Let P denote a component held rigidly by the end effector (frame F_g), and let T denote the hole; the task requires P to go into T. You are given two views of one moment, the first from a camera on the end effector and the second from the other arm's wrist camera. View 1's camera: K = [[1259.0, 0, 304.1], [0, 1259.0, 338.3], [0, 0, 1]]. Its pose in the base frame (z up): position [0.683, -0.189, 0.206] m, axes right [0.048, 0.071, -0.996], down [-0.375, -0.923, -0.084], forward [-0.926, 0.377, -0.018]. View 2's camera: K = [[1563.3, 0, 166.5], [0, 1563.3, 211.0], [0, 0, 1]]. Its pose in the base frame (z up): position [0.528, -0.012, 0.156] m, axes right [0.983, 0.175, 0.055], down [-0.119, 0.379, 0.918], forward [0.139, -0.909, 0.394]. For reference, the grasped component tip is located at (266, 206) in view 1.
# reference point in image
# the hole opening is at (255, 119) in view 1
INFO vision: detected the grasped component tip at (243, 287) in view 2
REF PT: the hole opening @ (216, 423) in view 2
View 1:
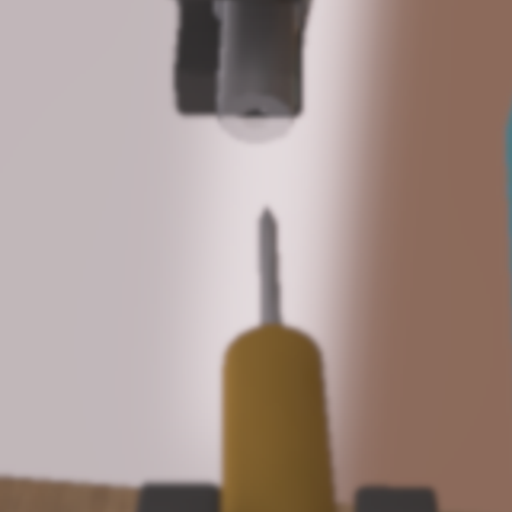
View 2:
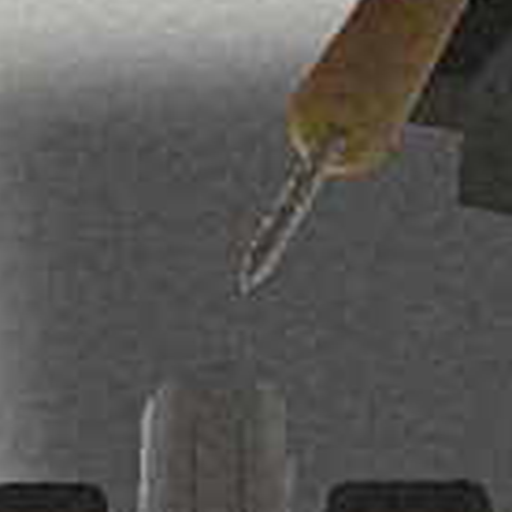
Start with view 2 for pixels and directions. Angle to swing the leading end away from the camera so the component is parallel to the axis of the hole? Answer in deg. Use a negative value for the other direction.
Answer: -2

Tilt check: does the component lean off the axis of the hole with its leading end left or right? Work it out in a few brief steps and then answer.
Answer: Leading end at (243, 287)
50 mm back along its center line: (388, 45)
If it were straight, that would be at (231, 59)
The difference has a component of 155.7 px right
At about 9.57 px/mm, that's 155.7 / 9.57 = 16.3 mm
Its back end leans asin(16.3 / 50) = 19° that way, so its leading end points left
Answer: Left

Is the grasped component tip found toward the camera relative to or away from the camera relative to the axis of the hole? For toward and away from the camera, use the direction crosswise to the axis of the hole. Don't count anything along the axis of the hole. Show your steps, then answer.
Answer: View 2: leading end at (243, 287), hole at (216, 423)
View 1: leading end at (266, 206), hole at (255, 119)
Let g be the gap along the axis, d the offset away from view 2's camera, and s the offset to the right in view 2
s ≈ 2.4 mm
In view 2 it looks 10.4 mm out along the axis: 0.56 g - 0.83 d + 0.02 s = 10.4
In view 1 it looks 10.1 mm out along the axis: 0.73 g + 0.01 d - 0.68 s = 10.1
Solving: g = 16.1 mm, d = -1.6 mm
Answer: Toward
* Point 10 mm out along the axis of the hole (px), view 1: (253, 179)
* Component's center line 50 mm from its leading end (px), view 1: (278, 507)
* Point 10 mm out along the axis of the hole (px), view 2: (214, 348)
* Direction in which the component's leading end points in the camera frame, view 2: [-0.34, 0.46, -0.82]
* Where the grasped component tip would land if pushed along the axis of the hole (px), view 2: (249, 400)
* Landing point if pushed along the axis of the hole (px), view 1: (270, 107)

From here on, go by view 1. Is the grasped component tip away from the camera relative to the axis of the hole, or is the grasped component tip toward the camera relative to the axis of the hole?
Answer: Toward

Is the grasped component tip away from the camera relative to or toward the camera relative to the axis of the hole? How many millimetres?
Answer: Toward, 2.4 mm
